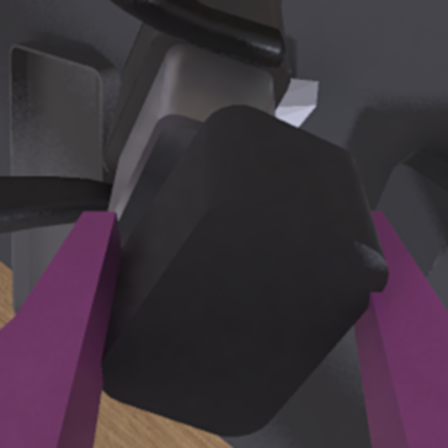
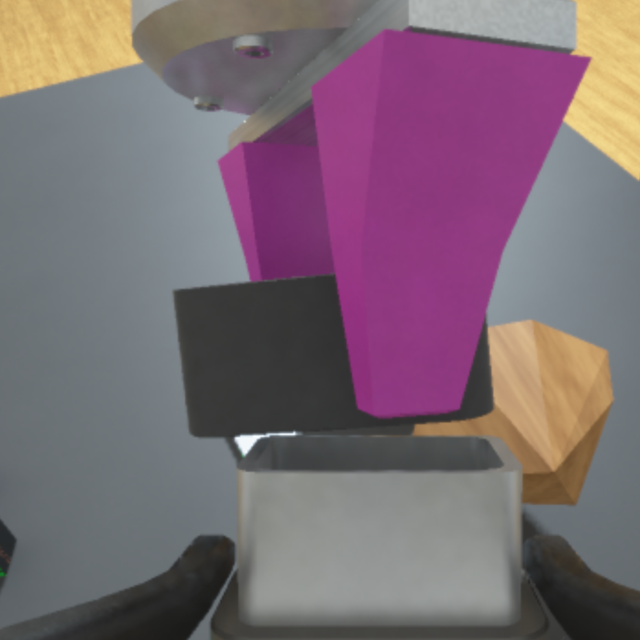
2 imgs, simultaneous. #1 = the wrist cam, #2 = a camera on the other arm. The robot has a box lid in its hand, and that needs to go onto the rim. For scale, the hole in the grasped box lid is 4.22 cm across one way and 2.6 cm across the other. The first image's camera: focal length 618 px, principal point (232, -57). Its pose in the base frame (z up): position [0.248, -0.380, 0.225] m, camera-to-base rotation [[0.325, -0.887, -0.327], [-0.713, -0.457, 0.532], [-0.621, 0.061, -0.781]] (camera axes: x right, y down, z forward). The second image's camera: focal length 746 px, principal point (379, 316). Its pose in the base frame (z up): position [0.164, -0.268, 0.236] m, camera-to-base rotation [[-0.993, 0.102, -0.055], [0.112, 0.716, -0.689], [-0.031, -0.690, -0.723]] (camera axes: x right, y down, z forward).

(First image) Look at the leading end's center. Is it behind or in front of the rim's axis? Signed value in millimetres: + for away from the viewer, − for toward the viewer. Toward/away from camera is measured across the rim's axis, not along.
-2.0

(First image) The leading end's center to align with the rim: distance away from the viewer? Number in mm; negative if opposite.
2.0

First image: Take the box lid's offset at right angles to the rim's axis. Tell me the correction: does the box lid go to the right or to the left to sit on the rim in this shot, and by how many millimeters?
To the left, 9.3 millimeters

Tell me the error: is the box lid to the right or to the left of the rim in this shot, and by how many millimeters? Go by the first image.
To the right, 9.3 millimeters

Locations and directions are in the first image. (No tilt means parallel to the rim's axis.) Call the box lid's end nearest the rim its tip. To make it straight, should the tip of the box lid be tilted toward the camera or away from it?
The tip should be tilted 6° toward the camera.

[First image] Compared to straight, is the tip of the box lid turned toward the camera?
No

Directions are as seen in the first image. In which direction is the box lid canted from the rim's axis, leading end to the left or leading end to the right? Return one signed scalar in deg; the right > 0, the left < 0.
-1

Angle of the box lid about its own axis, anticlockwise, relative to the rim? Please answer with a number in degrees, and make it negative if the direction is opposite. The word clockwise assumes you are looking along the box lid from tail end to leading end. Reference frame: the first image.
-7

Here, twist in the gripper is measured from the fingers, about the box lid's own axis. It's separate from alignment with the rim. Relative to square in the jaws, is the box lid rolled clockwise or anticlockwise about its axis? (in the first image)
Clockwise
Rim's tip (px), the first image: (186, 201)
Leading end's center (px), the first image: (234, 218)
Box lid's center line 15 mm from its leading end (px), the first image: (236, 288)
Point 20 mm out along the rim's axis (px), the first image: (178, 299)
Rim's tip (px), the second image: (379, 451)
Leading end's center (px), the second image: (348, 408)
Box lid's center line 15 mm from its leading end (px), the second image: (339, 318)
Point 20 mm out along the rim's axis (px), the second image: (379, 321)
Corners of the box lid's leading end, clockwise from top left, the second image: (175, 441), (239, 401), (490, 382), (496, 419)
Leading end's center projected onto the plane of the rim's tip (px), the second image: (348, 440)
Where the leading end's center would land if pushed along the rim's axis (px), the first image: (234, 195)
